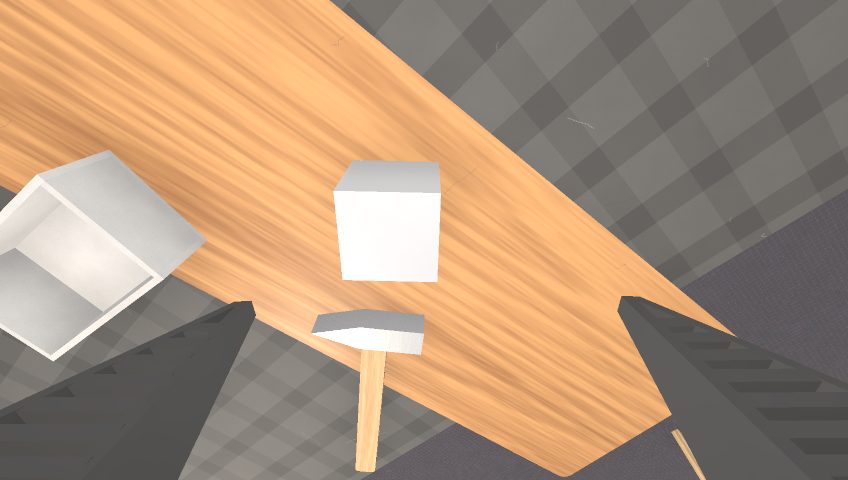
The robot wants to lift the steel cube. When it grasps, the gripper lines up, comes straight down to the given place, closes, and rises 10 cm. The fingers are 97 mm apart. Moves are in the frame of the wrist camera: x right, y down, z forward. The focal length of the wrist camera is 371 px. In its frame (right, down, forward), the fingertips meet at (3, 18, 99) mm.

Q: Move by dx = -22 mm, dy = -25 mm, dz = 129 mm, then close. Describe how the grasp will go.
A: It's held firmly, and lifts cleanly.
